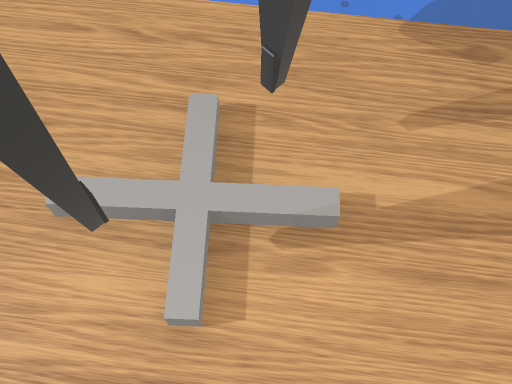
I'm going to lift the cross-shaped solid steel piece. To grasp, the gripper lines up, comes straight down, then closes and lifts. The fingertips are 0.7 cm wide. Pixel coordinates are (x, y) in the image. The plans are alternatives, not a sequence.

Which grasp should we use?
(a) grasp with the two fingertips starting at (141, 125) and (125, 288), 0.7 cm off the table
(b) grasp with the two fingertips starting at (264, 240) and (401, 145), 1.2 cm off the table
(a)

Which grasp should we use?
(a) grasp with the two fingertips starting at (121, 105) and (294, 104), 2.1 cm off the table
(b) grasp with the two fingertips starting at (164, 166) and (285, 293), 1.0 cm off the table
(b)

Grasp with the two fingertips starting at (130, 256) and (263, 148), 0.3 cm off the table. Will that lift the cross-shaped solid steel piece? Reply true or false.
true

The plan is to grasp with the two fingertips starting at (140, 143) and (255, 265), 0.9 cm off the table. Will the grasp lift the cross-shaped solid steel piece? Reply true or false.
true

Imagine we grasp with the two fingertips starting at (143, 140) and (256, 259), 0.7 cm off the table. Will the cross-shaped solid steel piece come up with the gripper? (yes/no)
yes

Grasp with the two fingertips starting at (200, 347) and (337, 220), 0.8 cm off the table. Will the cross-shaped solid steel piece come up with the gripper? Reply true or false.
false

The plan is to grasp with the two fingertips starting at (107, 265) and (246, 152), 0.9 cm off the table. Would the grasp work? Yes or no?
Yes
